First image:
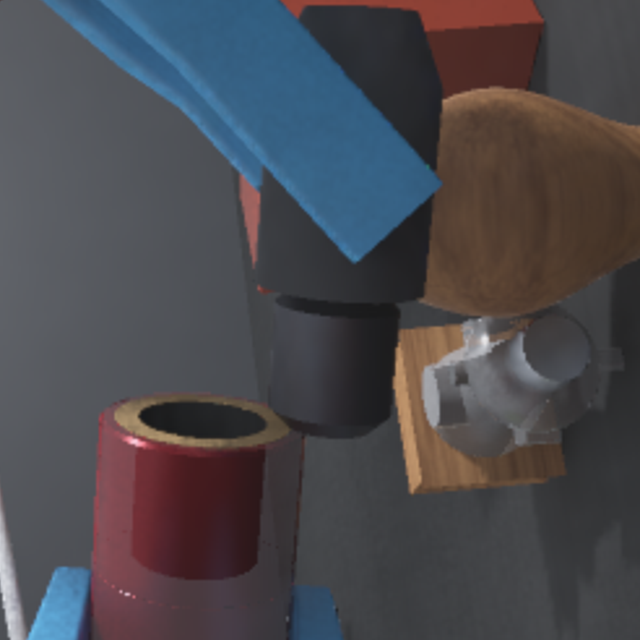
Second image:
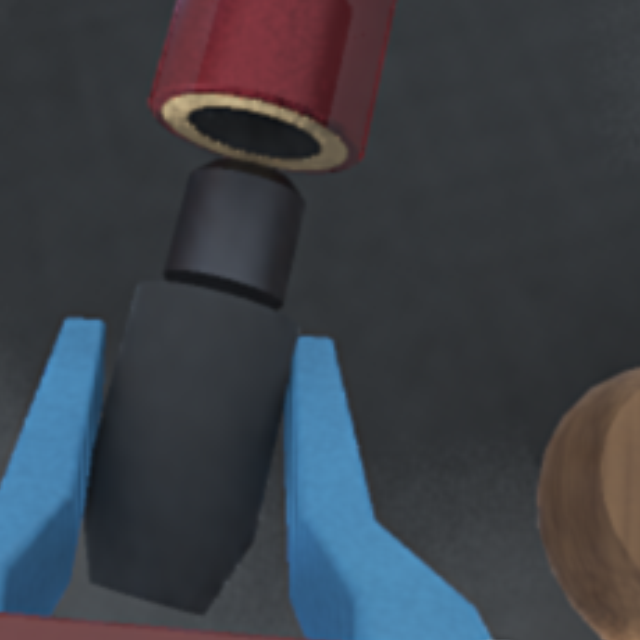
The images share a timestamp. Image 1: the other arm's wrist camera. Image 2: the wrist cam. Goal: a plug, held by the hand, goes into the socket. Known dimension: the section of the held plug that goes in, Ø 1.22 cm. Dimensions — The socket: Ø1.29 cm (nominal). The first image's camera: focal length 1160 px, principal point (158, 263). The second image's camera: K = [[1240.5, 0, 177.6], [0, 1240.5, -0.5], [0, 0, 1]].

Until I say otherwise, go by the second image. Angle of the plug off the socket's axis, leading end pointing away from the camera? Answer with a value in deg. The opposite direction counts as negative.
0
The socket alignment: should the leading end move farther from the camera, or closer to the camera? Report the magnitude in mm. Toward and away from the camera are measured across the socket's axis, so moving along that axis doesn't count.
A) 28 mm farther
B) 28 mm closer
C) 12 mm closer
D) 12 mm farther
C
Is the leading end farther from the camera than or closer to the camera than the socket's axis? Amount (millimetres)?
12 mm farther
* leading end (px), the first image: (327, 425)
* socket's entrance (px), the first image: (202, 419)
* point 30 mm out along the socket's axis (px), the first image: (221, 115)
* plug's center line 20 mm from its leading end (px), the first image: (343, 225)
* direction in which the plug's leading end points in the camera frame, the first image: [-0.05, 0.99, 0.16]
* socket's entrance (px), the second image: (254, 133)
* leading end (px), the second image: (251, 174)
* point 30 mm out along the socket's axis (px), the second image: (171, 465)
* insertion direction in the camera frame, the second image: [0.25, -0.88, 0.40]
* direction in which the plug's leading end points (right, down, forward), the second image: [0.25, -0.88, 0.40]
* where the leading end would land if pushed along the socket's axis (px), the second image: (251, 172)
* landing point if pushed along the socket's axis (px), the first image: (327, 427)
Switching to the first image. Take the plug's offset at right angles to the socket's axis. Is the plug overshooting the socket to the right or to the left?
right
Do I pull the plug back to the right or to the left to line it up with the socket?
left
